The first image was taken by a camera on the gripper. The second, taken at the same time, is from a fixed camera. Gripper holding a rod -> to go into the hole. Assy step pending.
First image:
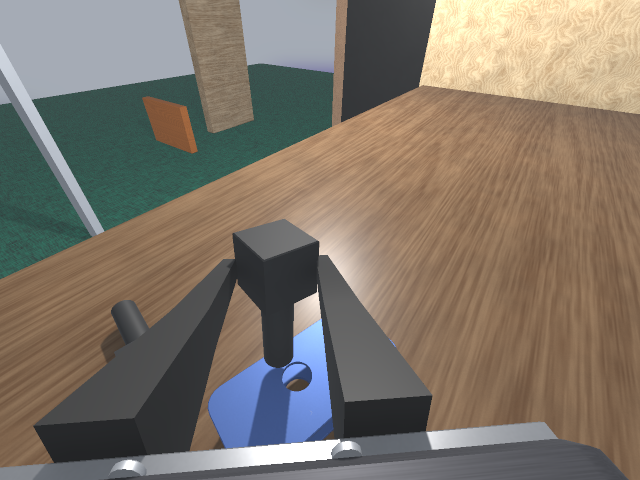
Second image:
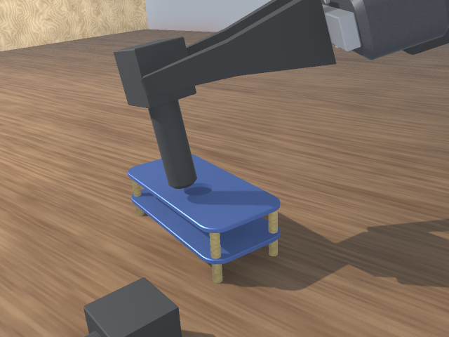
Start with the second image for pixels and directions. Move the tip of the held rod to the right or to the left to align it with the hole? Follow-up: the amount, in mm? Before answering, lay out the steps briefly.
Lower end at [183, 184], hole at [198, 189]
Gap along the axis ≈ 7.7 mm
Pushed straight in, it lands at [184, 197]
Its miss has a component of 13.8 px to the left
Scale that way ≈ 1.81 px/mm
Offset = 13.8 / 1.81 = 7.6 mm
Answer: 7.6 mm right

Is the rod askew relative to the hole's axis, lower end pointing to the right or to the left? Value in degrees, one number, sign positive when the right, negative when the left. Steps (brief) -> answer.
Lower end at [183, 184]
50 mm back along its center line: [160, 93]
If it were straight, that would be at [175, 92]
The difference has a component of 15.0 px to the left
At about 2.02 px/mm, that's 15.0 / 2.02 = 7.4 mm
Its back end leans asin(7.4 / 50) = 9° that way, so its lower end points to the right
Answer: 9

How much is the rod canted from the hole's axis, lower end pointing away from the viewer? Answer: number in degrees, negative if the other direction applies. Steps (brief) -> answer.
Lower end at [183, 184]
50 mm back along its center line: [160, 93]
If it were straight, that would be at [175, 92]
The difference has a component of 1.5 px away from the viewer
At about 0.46 px/mm, that's 1.5 / 0.46 = 3.3 mm
Its back end leans asin(3.3 / 50) = 4° that way, so its lower end points toward the viewer
Answer: -4

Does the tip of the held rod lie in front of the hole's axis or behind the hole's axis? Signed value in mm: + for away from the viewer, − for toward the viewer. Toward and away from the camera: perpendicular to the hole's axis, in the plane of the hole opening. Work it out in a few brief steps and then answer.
The second image: lower end at [183, 184], hole at [198, 189]
The first image: lower end at [278, 357], hole at [297, 375]
Let g be the gap along the axis, d the offset away from the second image's camera, and s the offset to the right in the second image
s ≈ -7.6 mm
In the second image it looks 3.2 mm out along the axis: 0.9 g + 0.43 d + 0.01 s = 3.2
In the first image it looks -9.0 mm across the axis (right is positive): 1.0 d + 0.04 s = -9.0
Solving: g = 7.8 mm, d = -8.7 mm
Answer: -8.7
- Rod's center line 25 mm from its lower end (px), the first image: [277, 323]
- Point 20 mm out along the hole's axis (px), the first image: [295, 356]
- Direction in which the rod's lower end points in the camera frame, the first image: [-0.05, 0.87, 0.49]
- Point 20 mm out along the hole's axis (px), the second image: [195, 156]
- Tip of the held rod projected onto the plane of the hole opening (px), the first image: [279, 365]

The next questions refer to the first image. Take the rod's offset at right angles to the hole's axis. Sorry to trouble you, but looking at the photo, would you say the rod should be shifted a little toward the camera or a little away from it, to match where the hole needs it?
toward

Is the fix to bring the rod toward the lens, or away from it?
Toward the lens, 7.8 mm.
